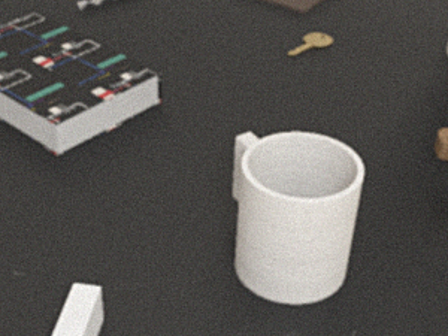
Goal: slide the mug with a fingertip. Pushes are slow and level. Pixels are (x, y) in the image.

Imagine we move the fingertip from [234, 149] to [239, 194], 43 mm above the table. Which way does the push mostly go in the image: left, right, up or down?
down

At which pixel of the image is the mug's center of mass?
[289, 220]

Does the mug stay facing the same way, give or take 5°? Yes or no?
No
